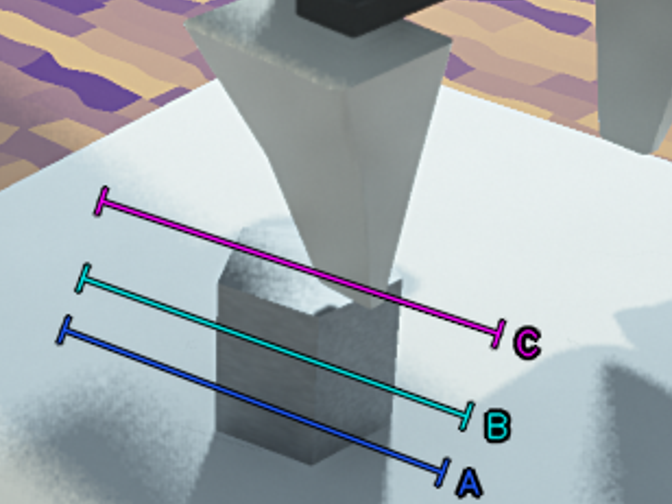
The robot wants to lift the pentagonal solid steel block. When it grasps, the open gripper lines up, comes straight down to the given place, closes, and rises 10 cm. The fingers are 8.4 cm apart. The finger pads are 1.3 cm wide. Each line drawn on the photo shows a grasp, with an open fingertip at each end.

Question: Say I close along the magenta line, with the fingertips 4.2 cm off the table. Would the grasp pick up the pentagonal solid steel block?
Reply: No
